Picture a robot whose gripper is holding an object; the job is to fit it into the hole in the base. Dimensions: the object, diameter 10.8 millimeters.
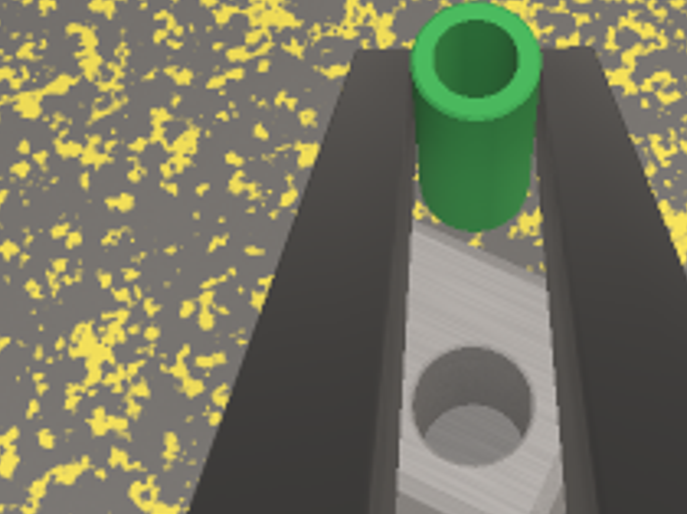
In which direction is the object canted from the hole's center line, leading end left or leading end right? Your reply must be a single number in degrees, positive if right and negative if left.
0
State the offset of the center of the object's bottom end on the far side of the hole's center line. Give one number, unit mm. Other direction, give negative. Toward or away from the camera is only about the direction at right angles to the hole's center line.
12
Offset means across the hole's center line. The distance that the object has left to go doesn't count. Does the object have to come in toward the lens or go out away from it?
in
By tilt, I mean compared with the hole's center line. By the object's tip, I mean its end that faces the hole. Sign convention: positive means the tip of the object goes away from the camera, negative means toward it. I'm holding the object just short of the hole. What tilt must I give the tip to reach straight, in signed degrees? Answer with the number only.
-2
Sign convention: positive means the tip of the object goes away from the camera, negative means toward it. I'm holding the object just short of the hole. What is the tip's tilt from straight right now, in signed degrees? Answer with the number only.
2
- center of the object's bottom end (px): [474, 179]
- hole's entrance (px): [472, 403]
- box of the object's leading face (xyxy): [419, 128, 529, 231]
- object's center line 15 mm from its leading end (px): [475, 121]
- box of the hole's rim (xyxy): [412, 345, 532, 463]
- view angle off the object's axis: 20 degrees
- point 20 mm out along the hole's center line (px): [472, 356]
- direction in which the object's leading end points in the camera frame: [0.02, 0.38, 0.92]
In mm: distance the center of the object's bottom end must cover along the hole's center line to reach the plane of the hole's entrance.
Can't tell exactly from nearly end-on: roughly 31 to 51 mm. A side view would settle it.
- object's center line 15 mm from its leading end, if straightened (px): [474, 117]
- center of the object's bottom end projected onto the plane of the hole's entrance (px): [474, 302]
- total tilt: 2 degrees
